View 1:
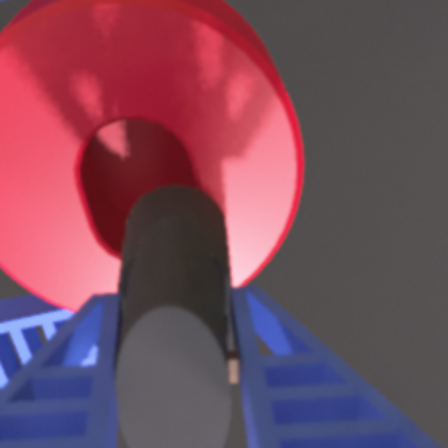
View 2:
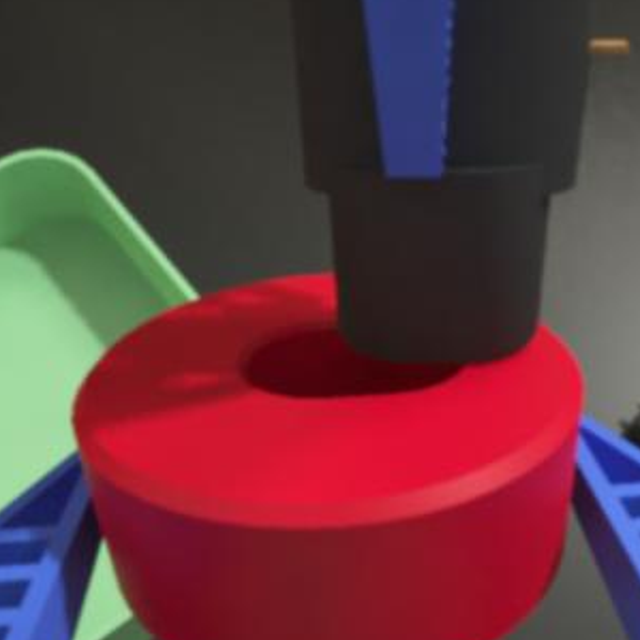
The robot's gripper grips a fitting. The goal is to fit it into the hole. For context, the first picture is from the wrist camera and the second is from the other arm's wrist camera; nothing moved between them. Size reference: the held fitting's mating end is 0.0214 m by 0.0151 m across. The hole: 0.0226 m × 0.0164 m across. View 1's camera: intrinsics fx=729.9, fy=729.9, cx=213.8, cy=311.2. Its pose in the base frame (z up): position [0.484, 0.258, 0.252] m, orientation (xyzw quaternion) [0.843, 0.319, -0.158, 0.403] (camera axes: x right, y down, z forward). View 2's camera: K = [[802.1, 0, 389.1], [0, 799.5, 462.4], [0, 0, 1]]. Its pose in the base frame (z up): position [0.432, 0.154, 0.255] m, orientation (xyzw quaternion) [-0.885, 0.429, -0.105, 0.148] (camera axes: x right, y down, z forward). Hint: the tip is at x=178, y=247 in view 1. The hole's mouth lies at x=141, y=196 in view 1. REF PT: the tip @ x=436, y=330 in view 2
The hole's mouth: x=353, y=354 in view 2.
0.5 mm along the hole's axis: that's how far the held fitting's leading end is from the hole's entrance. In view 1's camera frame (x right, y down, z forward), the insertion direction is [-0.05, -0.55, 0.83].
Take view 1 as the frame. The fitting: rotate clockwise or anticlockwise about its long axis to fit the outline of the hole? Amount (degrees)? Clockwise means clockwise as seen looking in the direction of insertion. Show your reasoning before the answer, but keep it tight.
Across its tip, its midline runs from x=130, y=248 to x=225, y=245
Matched to the hole, that would run from x=132, y=255 to x=224, y=238
So it's rolled about 10° clockwise
Answer: Anticlockwise, 10°
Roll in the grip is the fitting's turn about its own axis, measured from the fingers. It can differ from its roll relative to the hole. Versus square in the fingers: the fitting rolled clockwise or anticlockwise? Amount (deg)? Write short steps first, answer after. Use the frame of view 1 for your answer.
Across its tip, its midline runs from x=130, y=248 to x=225, y=245
Square in the fingers, that would run from x=130, y=248 to x=225, y=245
So it's rolled about 0°
Answer: 0°
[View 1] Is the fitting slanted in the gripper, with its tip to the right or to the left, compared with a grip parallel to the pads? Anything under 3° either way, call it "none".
none
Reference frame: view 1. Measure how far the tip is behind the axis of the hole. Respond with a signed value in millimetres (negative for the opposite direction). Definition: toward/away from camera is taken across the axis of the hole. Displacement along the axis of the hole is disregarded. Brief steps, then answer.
View 1: tip at x=178, y=247, hole at x=141, y=196
View 2: tip at x=436, y=330, hole at x=353, y=354
Let g be the gap along the axis, d the offset away from view 1's camera, and s the offset to the right in view 1
s ≈ 5.7 mm
In view 1 it looks 7.1 mm out along the axis: 0.42 g + 0.91 d - 0.06 s = 7.1
In view 2 it looks 2.1 mm out along the axis: 0.9 g - 0.1 d + 0.43 s = 2.1
Solving: g = 0.5 mm, d = 8.0 mm
Answer: 8.0
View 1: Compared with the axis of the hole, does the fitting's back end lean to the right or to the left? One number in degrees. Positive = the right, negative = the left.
-1
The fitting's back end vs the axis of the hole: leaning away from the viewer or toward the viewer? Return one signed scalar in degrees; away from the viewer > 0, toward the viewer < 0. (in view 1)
0
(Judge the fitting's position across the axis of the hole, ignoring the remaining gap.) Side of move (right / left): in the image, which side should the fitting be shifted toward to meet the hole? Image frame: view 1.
Left
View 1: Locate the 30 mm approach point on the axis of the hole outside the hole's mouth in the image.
x=132, y=308
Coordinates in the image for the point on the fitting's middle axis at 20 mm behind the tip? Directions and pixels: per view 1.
x=176, y=321
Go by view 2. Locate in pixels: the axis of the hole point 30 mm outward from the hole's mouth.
x=335, y=25
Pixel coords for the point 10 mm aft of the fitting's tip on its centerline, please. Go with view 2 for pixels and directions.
x=438, y=239
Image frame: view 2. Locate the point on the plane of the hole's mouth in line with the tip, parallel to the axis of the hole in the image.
x=436, y=334
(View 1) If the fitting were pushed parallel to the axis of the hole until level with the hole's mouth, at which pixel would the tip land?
x=178, y=245
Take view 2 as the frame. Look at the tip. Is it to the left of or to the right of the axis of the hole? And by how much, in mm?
Right, 8.8 mm
